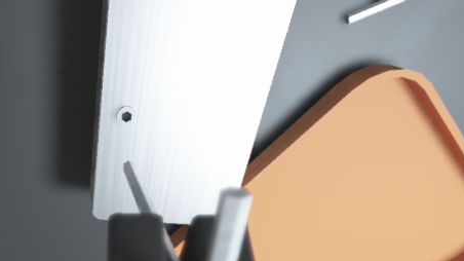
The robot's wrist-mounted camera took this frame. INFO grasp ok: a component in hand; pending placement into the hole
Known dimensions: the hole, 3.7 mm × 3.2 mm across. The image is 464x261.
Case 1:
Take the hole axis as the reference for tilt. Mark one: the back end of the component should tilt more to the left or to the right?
left
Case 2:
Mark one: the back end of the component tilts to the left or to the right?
right
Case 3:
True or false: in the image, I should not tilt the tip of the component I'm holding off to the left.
True
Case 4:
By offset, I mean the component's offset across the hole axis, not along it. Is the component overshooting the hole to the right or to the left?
left
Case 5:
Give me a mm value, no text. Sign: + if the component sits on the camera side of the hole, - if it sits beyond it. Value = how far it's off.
-2
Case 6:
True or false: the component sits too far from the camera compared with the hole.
True
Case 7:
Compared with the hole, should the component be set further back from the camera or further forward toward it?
Further forward
